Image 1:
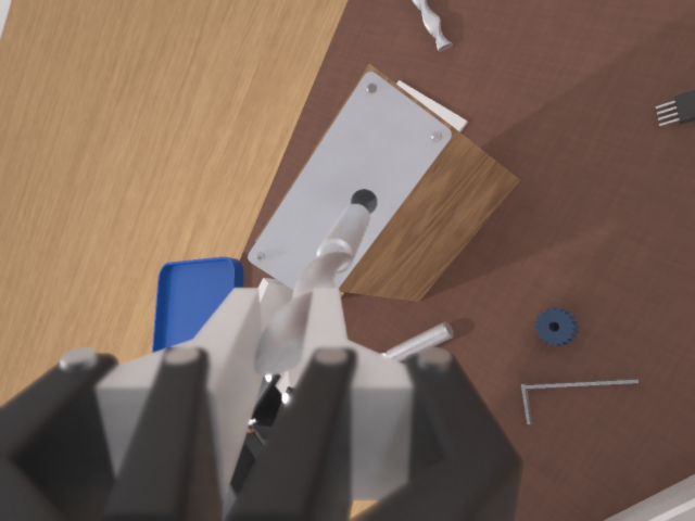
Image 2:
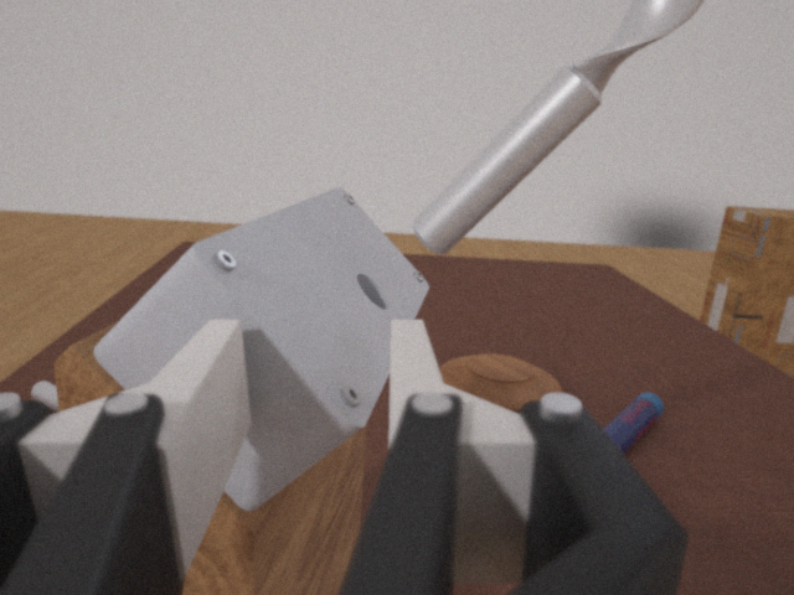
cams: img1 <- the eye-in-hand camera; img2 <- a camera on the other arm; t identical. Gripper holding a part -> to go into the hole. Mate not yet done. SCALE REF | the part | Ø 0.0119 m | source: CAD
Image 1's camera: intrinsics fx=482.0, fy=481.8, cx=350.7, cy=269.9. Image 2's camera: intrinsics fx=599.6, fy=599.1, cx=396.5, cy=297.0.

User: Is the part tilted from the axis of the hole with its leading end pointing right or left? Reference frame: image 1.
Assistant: right
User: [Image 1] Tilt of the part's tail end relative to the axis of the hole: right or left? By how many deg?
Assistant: 5 degrees left
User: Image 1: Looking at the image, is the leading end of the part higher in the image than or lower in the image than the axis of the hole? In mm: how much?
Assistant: 2 mm lower
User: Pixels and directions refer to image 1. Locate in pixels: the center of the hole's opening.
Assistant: (364, 202)
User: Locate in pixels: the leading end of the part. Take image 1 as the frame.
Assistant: (356, 217)
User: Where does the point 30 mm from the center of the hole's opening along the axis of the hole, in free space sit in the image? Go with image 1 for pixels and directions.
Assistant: (361, 219)
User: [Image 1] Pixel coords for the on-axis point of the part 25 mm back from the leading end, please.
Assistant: (347, 234)
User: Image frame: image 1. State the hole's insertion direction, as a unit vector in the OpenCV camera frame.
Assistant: [0.06, -0.36, 0.93]
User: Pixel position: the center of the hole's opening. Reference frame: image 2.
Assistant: (373, 291)
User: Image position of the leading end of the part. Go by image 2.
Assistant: (426, 240)
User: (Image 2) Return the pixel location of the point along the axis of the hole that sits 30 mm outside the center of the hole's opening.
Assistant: (458, 218)
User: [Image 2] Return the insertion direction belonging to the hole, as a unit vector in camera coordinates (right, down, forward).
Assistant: [-0.73, 0.61, 0.31]
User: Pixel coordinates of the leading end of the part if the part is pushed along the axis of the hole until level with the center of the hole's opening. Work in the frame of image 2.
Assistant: (368, 291)
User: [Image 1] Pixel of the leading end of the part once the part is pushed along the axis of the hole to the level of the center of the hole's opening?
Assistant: (358, 205)
